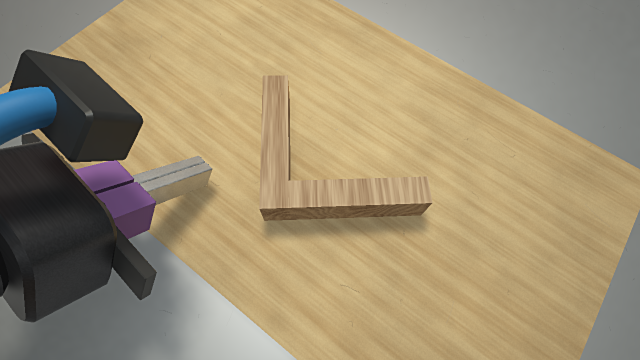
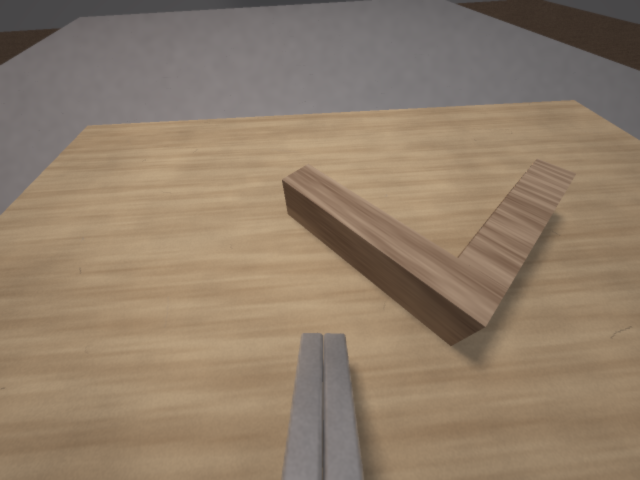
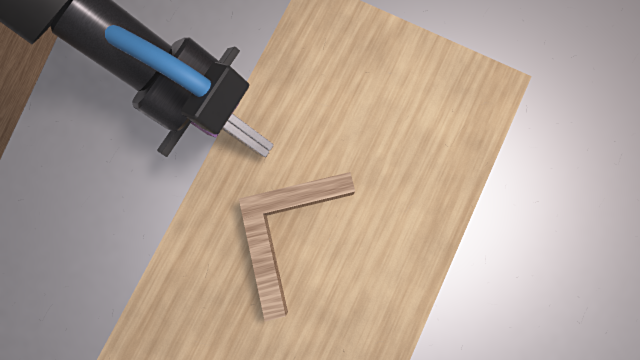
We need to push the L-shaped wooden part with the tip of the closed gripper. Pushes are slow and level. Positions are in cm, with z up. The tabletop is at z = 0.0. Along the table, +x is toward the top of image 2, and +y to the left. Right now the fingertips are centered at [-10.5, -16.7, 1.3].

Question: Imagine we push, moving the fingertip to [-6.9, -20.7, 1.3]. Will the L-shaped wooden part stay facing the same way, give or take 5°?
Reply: Yes.
